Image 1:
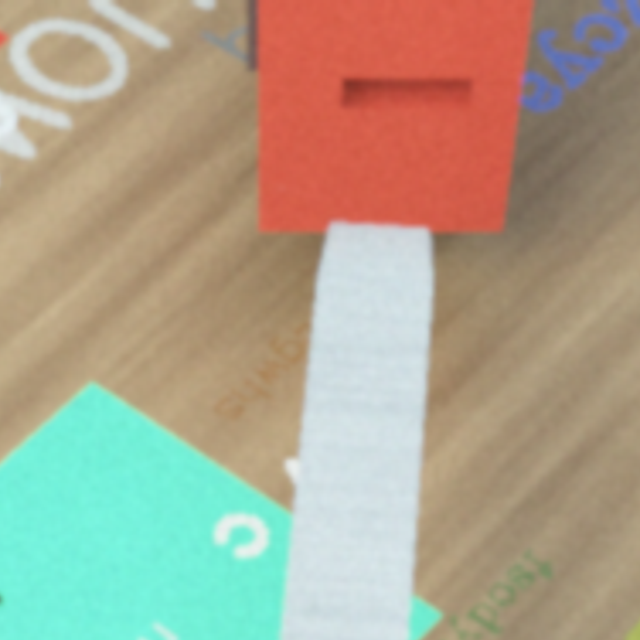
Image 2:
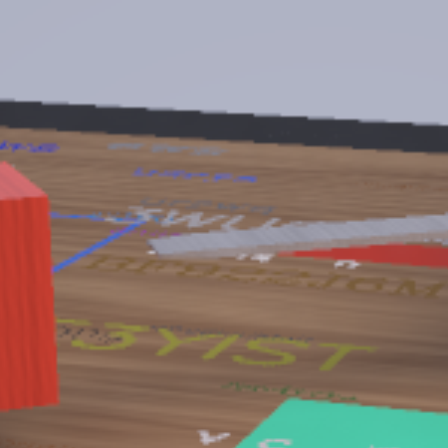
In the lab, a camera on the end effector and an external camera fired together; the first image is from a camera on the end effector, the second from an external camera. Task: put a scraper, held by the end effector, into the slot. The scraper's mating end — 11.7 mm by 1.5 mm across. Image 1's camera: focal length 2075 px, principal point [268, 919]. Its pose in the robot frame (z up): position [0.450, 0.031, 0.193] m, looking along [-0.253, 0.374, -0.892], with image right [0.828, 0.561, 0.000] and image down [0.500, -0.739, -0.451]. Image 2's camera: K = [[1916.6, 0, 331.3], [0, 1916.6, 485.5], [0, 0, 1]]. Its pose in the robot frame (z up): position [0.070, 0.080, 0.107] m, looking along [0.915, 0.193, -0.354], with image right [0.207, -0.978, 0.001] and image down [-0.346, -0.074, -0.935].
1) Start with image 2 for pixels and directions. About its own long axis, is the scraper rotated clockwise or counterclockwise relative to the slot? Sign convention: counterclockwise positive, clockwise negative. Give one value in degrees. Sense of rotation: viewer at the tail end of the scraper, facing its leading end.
0.0
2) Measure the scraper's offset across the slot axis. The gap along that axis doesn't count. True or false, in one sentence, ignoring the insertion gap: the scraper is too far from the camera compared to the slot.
False, it is not too far from the camera.
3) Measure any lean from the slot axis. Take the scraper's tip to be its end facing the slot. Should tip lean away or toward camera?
toward
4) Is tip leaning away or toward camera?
away
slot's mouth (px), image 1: [406, 93]
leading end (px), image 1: [379, 228]
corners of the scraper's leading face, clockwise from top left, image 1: [330, 222], [429, 229], [428, 234], [330, 228]
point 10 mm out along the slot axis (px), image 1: [409, 160]
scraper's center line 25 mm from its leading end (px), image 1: [363, 413]
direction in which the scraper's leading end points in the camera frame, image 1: [0.09, -0.89, 0.46]
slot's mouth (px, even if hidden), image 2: [27, 258]
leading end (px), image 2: [153, 249]
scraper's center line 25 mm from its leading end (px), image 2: [298, 238]
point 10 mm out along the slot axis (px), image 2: [87, 252]
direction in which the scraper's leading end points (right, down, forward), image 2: [-0.96, 0.11, -0.27]
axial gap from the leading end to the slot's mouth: 20.3 mm
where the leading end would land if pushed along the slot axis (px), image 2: [32, 260]
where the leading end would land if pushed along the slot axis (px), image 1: [375, 90]
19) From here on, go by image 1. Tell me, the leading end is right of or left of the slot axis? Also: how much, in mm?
3.4 mm left
